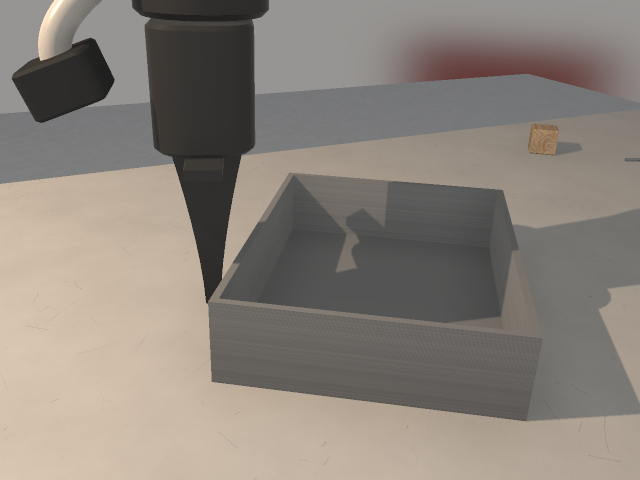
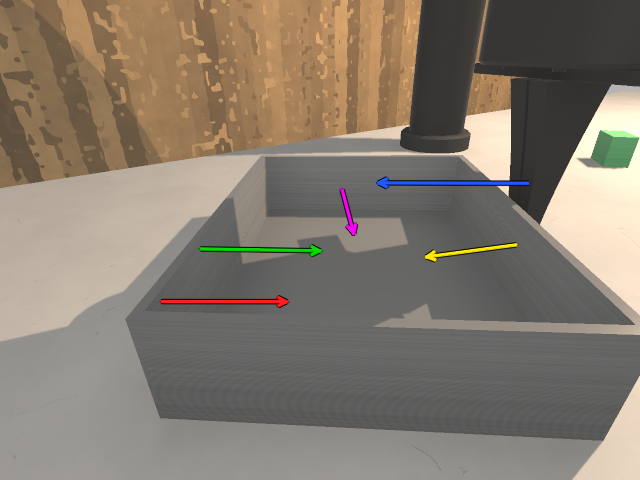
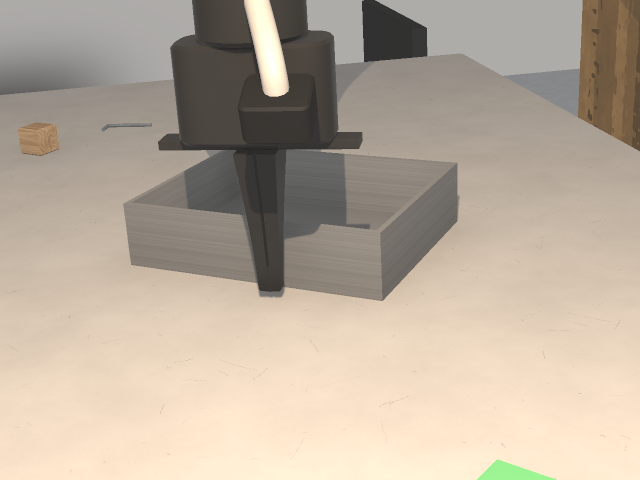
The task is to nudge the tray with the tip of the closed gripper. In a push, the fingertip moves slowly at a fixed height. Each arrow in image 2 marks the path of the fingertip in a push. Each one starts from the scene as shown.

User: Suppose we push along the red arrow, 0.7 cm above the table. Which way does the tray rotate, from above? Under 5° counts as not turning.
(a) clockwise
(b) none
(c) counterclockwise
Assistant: c

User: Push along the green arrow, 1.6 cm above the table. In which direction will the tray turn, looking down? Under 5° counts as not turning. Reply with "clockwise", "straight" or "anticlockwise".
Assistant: straight

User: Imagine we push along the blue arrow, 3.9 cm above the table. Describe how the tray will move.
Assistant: It slides, and turns counterclockwise by about 25° (seen from above).
